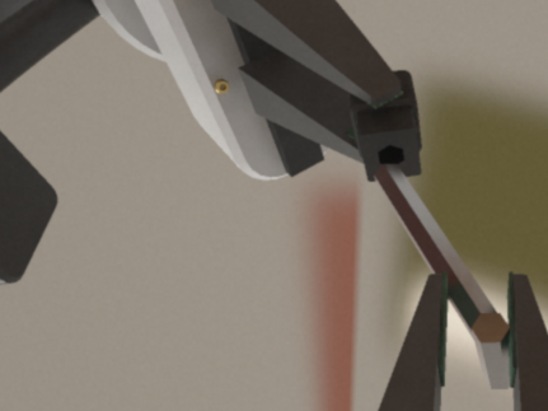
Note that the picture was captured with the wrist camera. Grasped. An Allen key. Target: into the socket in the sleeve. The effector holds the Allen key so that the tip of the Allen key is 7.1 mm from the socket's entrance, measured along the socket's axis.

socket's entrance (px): (391, 156)
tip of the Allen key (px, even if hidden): (386, 173)
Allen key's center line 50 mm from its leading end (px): (484, 325)
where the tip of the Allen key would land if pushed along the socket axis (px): (384, 154)
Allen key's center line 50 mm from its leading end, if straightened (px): (410, 350)
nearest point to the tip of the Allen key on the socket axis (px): (394, 175)
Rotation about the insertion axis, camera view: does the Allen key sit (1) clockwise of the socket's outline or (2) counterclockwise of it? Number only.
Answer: 2
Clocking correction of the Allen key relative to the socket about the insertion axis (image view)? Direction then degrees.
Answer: CW 7 deg
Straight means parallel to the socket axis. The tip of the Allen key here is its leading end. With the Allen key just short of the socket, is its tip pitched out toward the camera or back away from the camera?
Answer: Back away from the camera
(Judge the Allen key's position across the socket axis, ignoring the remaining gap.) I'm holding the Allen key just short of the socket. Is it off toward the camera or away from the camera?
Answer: It's off toward the camera.
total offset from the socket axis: 1.9 mm
